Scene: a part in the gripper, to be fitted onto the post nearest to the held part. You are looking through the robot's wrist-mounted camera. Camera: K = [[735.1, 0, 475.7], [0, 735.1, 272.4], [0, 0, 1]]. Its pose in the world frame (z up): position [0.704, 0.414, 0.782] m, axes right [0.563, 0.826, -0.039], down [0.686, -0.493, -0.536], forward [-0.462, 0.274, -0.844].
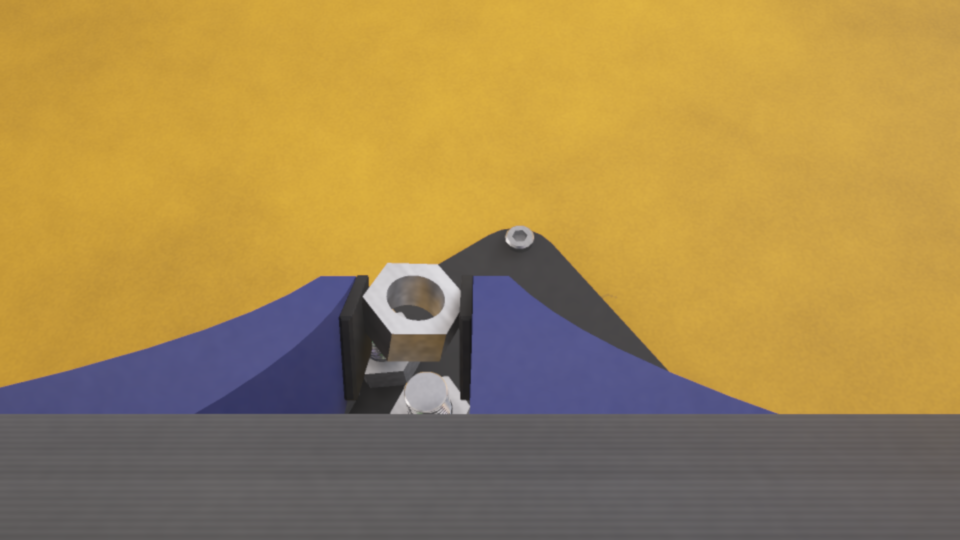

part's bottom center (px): [410, 326]
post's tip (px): [425, 391]
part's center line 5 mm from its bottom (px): [414, 305]
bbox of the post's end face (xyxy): [404, 371, 447, 411]
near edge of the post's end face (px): [430, 411]
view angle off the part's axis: 38°
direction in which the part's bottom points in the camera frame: [-0.18, 0.66, 0.73]
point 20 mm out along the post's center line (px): [412, 338]
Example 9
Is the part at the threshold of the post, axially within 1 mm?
no
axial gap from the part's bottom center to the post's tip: 23.7 mm
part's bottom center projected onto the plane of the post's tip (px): [425, 391]
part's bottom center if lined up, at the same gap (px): [410, 327]
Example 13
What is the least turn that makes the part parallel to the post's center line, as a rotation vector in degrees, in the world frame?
[16, 1, 0]
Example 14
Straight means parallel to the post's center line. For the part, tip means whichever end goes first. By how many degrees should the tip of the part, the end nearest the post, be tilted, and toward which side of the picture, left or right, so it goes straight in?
15° to the right
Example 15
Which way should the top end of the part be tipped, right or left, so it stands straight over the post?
It should be tipped left.
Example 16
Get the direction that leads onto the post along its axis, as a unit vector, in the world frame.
[0.00, 0.00, -1.00]
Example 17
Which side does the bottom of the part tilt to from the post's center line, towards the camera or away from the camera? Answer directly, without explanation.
towards
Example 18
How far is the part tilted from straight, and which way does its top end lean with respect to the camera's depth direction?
7 degrees, top end away from the camera
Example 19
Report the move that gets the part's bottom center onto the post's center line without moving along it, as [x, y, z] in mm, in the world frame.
[0.0, 0.0, 0.0]
